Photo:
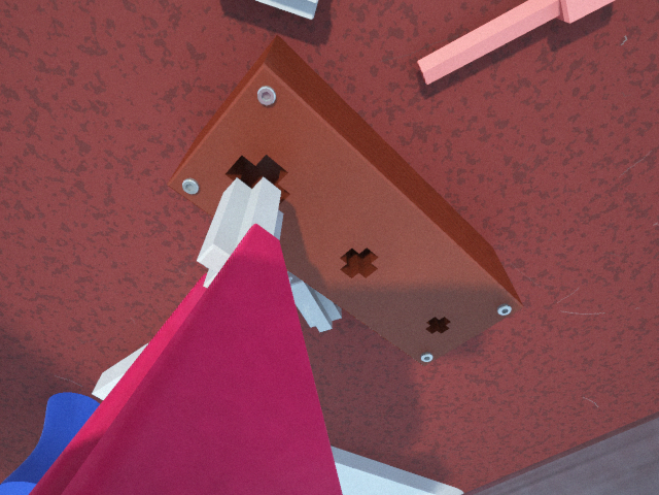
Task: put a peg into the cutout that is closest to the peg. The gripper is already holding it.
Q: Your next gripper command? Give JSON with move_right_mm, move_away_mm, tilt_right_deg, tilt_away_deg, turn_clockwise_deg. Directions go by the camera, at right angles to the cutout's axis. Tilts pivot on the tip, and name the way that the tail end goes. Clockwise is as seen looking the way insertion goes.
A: {"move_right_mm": -0.3, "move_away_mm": 1.0, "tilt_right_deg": 0, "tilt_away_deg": 0, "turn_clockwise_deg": 0}
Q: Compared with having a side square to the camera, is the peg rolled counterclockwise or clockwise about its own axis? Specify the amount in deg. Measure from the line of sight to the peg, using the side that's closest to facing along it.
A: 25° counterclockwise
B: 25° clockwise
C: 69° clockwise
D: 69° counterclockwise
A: B
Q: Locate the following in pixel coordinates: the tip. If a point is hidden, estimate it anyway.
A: (254, 202)
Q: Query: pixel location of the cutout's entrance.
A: (258, 184)
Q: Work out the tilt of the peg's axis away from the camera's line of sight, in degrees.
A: 31°
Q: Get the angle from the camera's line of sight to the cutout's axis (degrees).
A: 29°
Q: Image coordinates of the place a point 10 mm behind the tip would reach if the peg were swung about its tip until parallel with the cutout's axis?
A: (249, 221)
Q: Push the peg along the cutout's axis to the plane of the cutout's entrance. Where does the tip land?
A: (259, 181)
